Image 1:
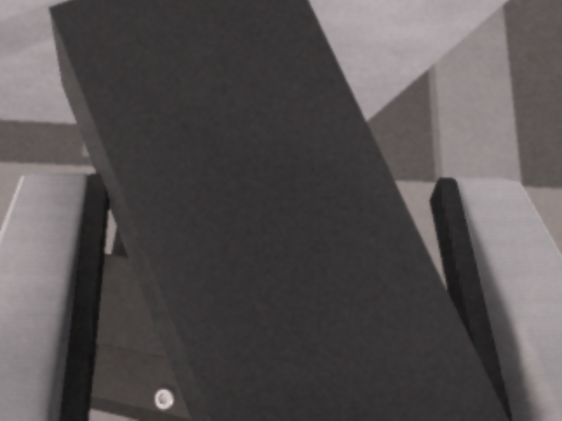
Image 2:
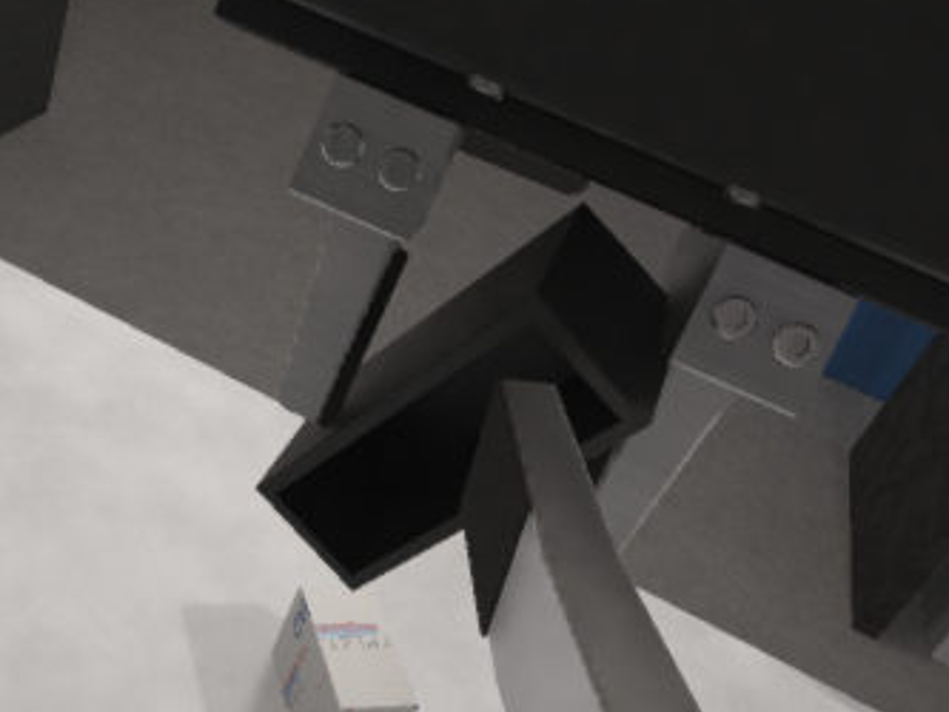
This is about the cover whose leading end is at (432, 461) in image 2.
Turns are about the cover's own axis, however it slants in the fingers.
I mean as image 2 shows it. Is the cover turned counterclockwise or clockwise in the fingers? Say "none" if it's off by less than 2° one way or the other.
clockwise
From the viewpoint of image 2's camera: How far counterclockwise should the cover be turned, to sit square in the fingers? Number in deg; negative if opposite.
24
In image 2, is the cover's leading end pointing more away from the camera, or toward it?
toward
